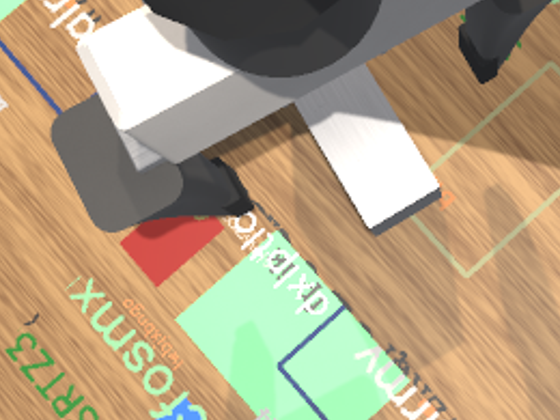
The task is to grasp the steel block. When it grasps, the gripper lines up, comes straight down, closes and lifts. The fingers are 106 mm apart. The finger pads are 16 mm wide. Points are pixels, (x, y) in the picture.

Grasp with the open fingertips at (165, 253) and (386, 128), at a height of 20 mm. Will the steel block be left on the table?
Yes.
